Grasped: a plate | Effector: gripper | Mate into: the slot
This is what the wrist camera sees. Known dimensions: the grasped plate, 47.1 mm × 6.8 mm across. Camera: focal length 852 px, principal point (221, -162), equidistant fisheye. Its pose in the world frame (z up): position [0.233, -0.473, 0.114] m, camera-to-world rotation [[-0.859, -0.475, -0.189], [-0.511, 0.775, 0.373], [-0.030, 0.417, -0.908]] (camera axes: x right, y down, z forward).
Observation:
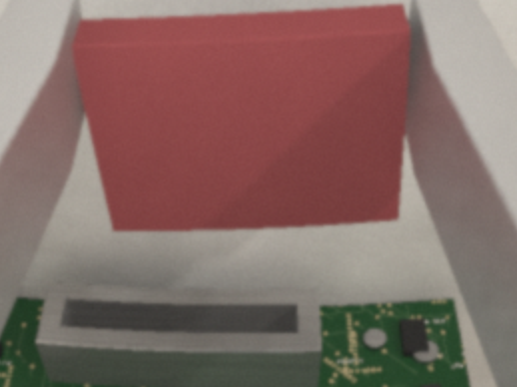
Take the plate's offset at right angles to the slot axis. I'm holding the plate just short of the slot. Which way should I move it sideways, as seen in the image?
Left.
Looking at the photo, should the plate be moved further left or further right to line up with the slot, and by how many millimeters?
Further left, 15 mm
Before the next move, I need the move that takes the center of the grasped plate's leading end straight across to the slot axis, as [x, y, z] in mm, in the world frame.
[12.9, 8.2, -3.3]
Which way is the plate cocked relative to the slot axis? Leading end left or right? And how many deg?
2.6° right
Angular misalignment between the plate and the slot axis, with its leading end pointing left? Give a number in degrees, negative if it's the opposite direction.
-2.6
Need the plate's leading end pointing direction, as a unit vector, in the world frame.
[-0.58, 0.82, 0.03]
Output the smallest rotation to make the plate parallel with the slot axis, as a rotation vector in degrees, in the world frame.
[-2, -1, -3]
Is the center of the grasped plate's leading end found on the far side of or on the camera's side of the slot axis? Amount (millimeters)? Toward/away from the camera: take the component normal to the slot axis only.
5 mm to the camera's side
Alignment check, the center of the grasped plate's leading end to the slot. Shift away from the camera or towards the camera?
away
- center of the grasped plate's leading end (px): (255, 215)
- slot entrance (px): (179, 317)
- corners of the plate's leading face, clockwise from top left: (118, 202), (393, 192), (398, 221), (113, 231)
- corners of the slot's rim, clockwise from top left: (65, 298), (297, 304), (298, 332), (60, 326)
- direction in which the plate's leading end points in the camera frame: [0.08, 0.92, 0.38]
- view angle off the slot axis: 33.4°
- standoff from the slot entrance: 38 mm
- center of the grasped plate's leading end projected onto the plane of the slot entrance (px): (255, 331)
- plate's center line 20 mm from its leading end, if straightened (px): (254, 131)
